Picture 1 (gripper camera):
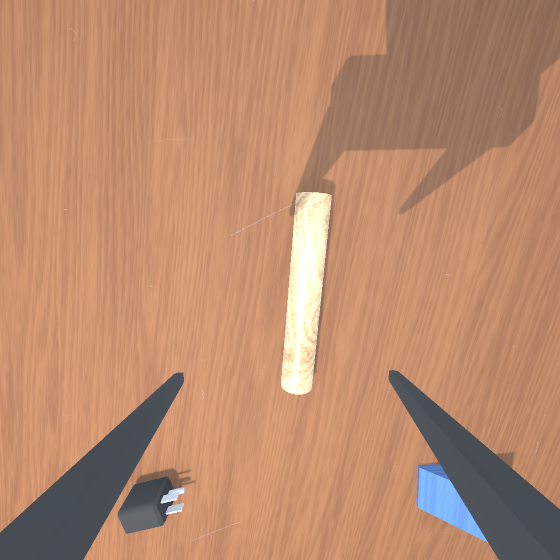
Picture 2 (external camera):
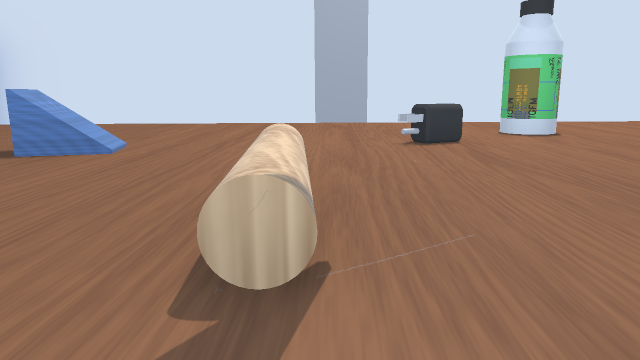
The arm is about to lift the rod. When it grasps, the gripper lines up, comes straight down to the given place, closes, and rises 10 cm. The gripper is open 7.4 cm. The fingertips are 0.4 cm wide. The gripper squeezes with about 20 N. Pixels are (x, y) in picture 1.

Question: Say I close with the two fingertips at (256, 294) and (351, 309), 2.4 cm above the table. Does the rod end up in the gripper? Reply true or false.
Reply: false
